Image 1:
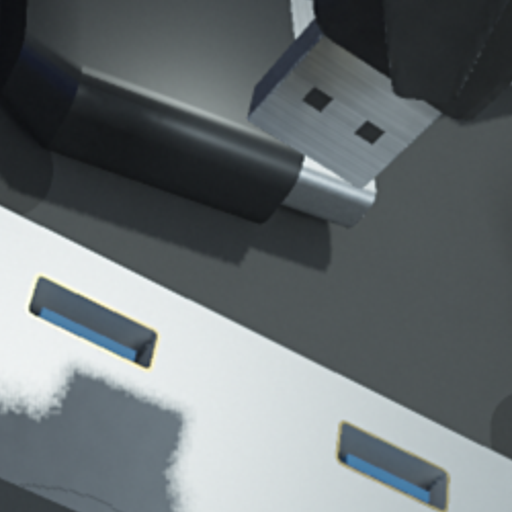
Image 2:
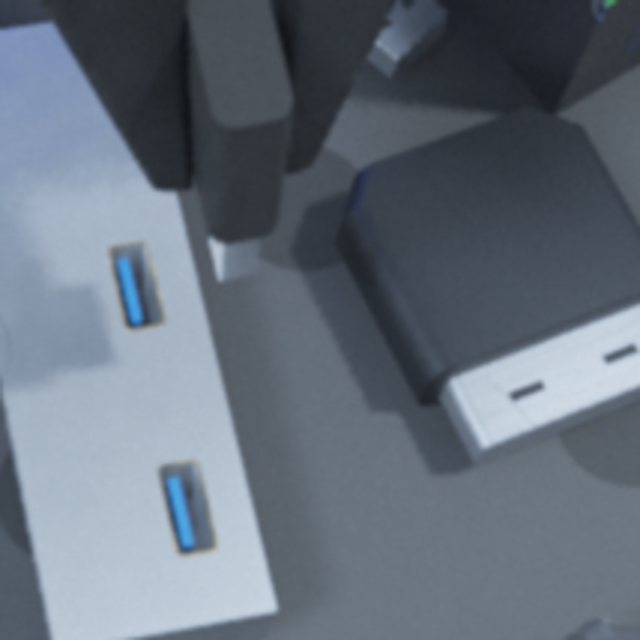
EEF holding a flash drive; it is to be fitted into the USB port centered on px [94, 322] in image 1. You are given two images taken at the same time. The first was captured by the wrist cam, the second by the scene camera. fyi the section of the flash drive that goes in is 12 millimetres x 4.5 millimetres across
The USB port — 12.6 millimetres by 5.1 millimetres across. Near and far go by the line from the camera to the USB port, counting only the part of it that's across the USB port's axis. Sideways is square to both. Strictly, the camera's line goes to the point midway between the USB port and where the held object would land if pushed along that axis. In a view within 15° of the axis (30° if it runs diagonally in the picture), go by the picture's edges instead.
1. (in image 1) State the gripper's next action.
Tilt the flash drive's top 4.6° to the left and 2.8° further from the camera, pivoting on its lower end. Shift the flash drive 5.3 mm to the left and 10.7 mm nearer to the camera. Then push it straight in.
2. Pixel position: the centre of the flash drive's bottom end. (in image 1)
(307, 139)
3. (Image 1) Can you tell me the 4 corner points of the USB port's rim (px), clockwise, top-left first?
(38, 273), (158, 332), (149, 371), (25, 312)
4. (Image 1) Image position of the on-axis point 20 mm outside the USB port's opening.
(196, 180)
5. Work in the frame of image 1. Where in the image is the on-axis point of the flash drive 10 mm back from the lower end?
(379, 64)
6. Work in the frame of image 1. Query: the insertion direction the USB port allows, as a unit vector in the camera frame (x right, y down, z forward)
[-0.45, 0.49, 0.75]
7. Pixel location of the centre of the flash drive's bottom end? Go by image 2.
(226, 232)
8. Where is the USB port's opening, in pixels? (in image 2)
(136, 285)
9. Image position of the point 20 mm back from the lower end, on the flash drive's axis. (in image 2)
(233, 137)
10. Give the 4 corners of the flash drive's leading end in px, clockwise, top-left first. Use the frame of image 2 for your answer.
(198, 191), (234, 184), (256, 274), (219, 282)
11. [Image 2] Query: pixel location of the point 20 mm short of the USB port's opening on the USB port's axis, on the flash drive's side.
(141, 197)
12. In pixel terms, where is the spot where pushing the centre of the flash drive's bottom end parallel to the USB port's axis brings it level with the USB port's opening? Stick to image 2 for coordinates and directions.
(212, 328)
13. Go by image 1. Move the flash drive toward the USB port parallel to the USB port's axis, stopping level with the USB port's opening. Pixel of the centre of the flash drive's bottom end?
(185, 295)
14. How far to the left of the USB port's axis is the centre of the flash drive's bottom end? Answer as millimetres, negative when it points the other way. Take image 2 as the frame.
-10.8
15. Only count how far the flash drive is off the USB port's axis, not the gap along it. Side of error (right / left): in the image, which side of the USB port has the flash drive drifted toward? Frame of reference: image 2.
Right
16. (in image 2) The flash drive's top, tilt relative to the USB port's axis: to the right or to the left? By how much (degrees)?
2.7° left
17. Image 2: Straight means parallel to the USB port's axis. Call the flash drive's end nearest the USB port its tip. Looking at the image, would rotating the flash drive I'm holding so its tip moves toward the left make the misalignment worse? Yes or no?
No
